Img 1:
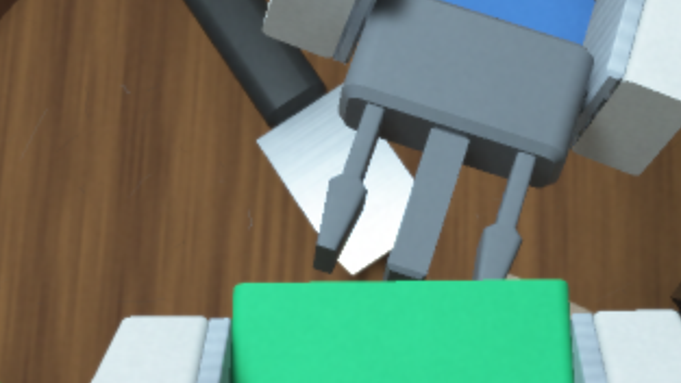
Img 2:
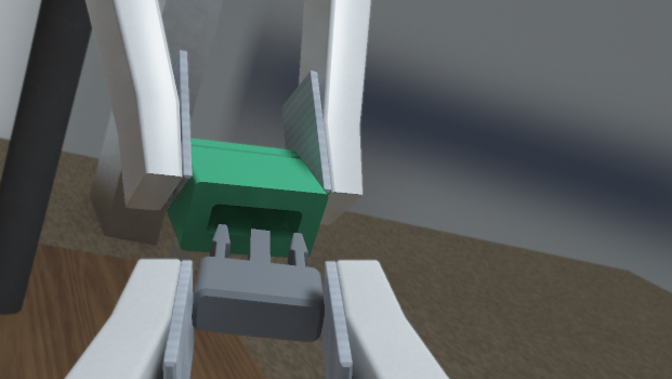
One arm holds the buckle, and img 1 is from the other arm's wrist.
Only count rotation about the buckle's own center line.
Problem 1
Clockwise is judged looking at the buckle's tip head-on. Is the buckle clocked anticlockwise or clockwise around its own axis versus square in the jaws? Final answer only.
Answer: Anticlockwise
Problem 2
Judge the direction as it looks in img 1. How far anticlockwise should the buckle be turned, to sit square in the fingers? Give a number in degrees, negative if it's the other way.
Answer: -6.8
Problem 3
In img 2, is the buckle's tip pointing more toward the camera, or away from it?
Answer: Away
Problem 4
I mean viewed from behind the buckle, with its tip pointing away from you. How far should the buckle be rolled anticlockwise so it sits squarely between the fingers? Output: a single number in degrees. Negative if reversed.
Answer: 6.8
